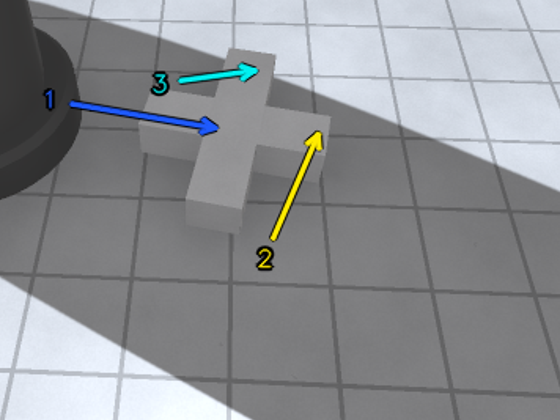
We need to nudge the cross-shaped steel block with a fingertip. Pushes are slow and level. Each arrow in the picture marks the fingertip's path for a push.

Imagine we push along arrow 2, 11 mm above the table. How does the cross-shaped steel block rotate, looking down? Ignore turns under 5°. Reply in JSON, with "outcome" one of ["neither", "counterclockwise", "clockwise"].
{"outcome": "counterclockwise"}
